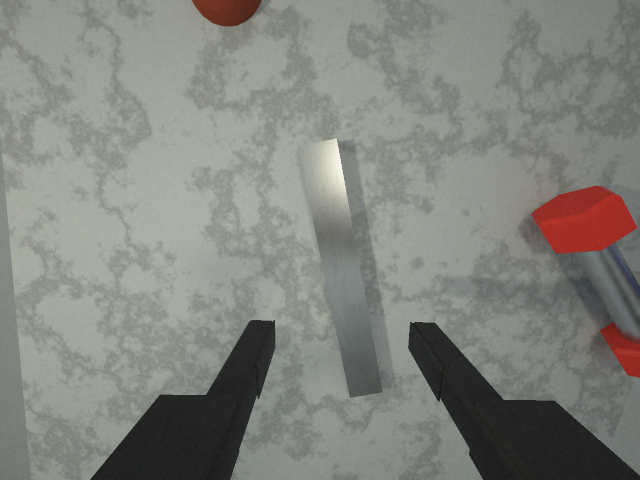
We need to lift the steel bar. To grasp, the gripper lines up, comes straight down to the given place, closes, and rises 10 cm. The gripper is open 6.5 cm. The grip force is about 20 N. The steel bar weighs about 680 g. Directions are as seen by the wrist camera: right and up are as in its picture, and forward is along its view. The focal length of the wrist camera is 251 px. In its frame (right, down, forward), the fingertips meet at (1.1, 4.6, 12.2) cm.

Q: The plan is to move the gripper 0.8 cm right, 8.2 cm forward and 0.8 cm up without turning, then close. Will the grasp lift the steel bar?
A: No.

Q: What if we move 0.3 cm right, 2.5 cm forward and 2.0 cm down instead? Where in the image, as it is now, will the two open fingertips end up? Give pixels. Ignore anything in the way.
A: (287, 352) and (398, 353)

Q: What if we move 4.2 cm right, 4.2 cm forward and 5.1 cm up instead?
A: (350, 231) and (450, 232)

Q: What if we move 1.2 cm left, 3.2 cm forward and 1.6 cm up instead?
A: (265, 287) and (371, 288)

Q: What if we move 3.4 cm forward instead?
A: (285, 313) and (389, 314)

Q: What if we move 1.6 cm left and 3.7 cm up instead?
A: (243, 256) and (376, 258)

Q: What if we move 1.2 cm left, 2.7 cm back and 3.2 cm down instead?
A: (230, 445) and (402, 448)

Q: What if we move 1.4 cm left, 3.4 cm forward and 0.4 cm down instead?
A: (263, 318) and (367, 319)

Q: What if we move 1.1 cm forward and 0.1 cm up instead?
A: (279, 323) and (401, 325)
